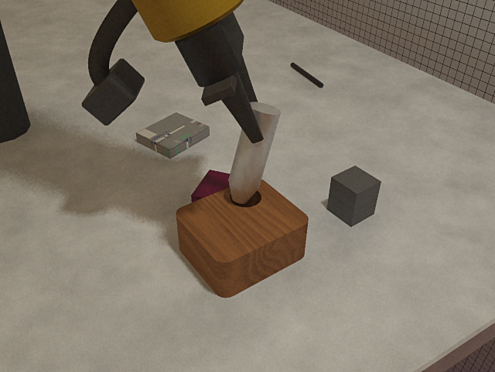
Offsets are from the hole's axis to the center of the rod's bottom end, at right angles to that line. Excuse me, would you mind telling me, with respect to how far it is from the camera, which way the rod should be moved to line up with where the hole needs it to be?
Farther from the camera
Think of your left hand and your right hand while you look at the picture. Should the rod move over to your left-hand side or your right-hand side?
It should move over to the right-hand side.
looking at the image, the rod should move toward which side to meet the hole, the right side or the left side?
the right side
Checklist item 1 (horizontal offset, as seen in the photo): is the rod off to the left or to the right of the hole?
Left
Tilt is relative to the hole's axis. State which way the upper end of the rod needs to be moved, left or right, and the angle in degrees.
Left, 14 degrees
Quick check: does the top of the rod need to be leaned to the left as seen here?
Yes.
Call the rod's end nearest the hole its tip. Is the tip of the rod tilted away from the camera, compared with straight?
No
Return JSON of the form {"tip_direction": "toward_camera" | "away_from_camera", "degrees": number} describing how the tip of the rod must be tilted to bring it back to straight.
{"tip_direction": "away_from_camera", "degrees": 11}
